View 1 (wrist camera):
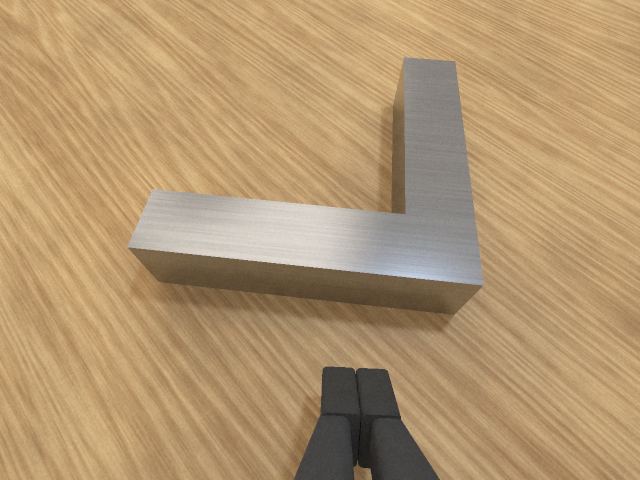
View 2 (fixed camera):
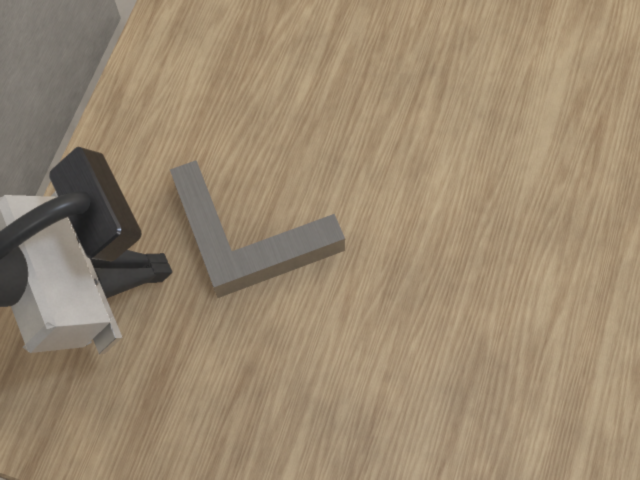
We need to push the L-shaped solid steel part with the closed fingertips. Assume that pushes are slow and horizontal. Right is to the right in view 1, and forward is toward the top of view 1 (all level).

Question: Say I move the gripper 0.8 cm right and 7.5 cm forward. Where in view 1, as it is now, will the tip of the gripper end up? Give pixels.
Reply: (365, 175)

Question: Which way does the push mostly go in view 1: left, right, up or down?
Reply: up

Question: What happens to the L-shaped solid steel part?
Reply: It slides along with almost no turn.

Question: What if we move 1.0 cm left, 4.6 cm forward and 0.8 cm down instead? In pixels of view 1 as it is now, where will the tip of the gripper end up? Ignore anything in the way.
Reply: (317, 254)

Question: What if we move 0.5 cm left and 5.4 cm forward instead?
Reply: (332, 222)

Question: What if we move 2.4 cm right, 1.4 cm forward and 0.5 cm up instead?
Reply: (439, 334)
